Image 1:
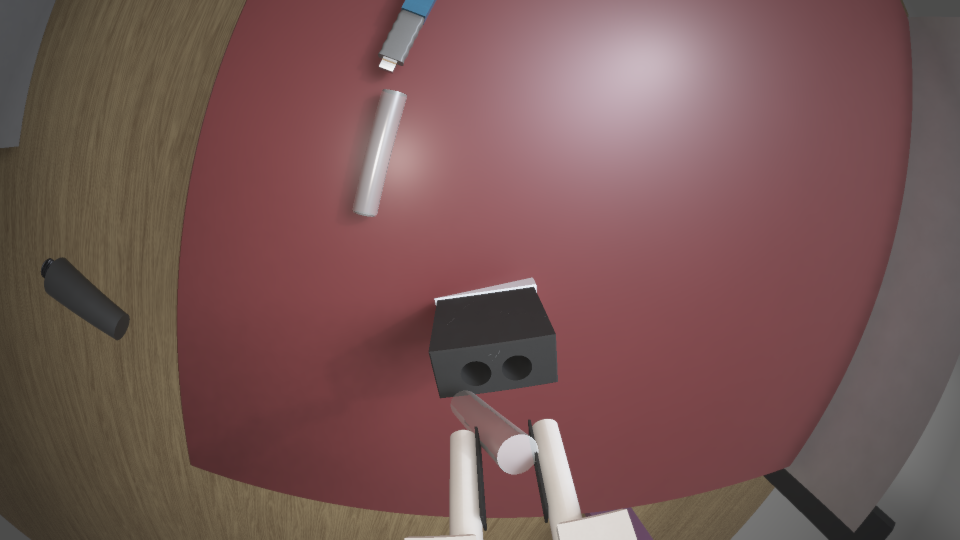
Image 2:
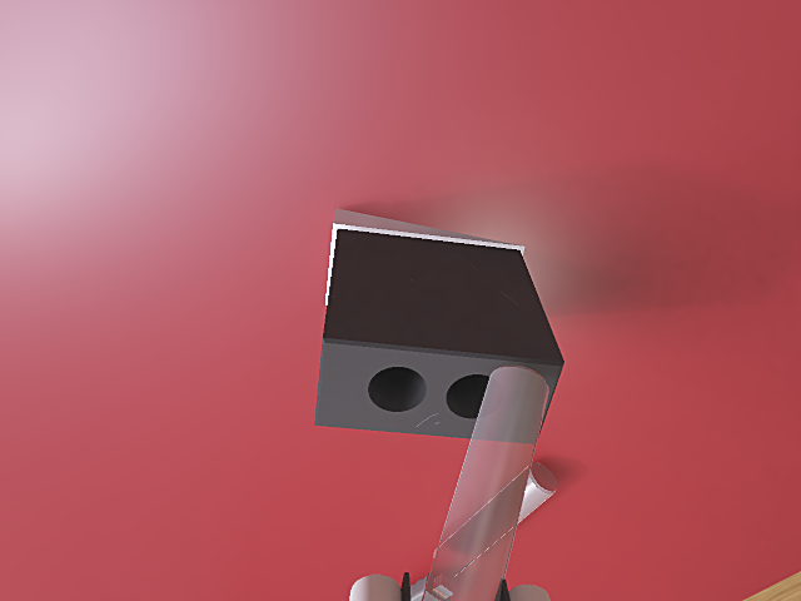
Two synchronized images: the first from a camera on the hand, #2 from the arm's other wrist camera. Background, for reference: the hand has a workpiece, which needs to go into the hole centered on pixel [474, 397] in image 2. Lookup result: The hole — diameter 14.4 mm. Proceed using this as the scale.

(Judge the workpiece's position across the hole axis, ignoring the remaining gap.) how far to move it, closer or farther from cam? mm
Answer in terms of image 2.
farther, 7.9 mm

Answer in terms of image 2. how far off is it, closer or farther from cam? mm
closer, 7.9 mm

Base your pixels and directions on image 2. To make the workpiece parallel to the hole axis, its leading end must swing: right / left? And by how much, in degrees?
left, 25°

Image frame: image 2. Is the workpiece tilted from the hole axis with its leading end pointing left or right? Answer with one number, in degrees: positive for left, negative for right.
-25

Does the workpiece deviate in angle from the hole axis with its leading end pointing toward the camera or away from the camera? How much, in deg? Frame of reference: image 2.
toward, 14°
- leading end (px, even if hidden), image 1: (464, 403)
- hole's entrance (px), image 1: (476, 373)
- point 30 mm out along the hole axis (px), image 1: (478, 416)
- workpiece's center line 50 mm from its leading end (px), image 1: (500, 438)
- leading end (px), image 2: (520, 380)
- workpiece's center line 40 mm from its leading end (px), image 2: (474, 549)
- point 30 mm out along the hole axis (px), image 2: (492, 492)
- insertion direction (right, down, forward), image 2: [-0.03, -0.52, 0.85]
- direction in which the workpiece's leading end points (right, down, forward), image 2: [0.33, -0.74, 0.59]
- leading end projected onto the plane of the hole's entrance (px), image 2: (514, 362)
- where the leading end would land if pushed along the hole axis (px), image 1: (464, 394)

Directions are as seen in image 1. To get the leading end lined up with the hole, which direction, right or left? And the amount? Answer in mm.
right, 5.8 mm

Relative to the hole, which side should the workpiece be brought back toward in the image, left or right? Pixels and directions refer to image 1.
Right
